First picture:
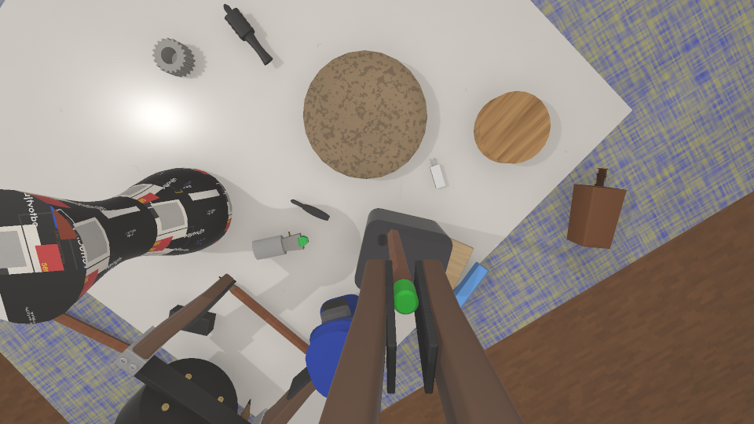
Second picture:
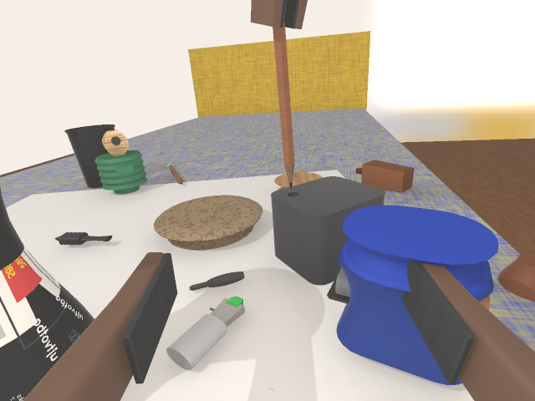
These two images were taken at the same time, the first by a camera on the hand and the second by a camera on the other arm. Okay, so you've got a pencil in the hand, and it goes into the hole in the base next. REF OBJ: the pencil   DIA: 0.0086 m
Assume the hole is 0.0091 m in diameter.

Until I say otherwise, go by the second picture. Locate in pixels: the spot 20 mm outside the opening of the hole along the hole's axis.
(292, 167)
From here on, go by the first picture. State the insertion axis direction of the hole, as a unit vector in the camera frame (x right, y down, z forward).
[-0.01, -0.16, 0.99]
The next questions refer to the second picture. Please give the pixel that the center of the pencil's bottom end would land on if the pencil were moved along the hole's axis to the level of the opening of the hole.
(291, 189)
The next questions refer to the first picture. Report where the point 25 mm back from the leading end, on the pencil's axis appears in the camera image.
(393, 237)
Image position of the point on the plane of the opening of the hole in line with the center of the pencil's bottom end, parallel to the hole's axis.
(392, 229)
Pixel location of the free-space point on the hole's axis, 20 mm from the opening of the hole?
(382, 248)
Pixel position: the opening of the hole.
(382, 240)
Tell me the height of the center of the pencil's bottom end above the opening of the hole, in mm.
1
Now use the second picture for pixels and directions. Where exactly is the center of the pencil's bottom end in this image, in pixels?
(291, 188)
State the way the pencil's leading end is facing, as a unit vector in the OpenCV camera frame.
[0.10, 0.93, 0.34]
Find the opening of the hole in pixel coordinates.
(293, 194)
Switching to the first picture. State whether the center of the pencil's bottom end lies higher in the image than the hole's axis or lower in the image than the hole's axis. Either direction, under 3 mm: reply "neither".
Higher
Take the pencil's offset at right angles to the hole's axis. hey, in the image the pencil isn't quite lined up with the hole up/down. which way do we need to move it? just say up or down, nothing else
down
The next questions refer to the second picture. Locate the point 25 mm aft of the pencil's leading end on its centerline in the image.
(288, 154)
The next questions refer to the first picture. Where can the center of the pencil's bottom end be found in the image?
(392, 229)
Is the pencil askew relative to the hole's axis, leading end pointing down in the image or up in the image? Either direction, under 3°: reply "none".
none
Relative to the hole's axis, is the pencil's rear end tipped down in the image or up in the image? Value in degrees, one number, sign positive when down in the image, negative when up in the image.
-2
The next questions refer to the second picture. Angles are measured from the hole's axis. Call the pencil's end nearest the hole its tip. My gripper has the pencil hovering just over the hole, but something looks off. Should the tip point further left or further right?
Further left.
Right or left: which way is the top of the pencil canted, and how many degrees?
Left, 2 degrees
